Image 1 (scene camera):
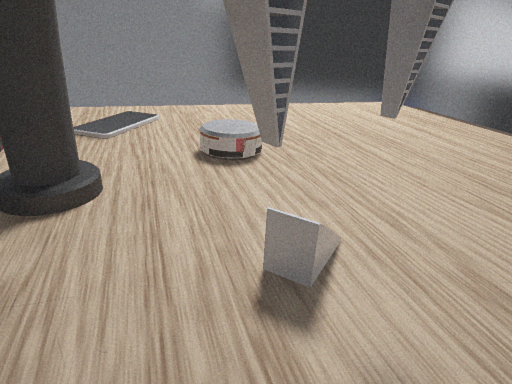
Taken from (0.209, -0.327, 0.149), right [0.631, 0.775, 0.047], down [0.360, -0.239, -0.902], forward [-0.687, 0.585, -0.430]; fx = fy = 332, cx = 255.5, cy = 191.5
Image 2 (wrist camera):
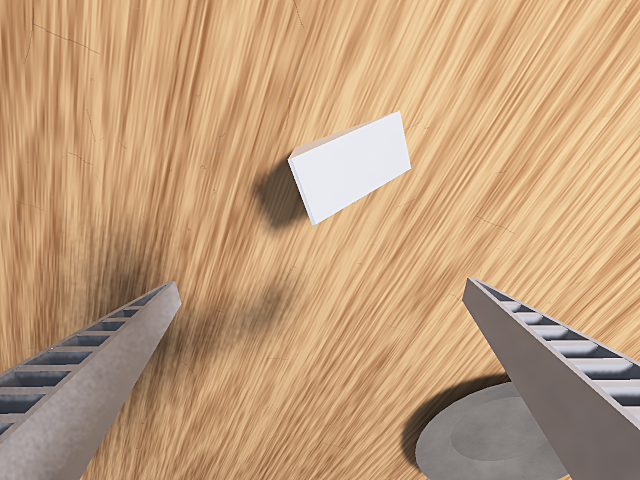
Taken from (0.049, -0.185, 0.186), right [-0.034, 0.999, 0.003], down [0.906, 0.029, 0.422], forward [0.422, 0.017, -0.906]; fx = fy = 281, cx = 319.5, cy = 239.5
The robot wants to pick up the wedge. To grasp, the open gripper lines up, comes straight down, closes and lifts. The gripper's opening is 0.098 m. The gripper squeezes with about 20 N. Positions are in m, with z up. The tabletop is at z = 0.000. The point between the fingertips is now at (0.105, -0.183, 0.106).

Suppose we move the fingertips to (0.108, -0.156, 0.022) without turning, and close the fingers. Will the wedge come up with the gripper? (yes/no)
no

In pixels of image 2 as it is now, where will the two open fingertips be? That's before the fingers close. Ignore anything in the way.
(284, 216) and (443, 214)

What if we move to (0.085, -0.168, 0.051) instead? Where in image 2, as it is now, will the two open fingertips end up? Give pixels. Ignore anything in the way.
(252, 192) and (452, 189)
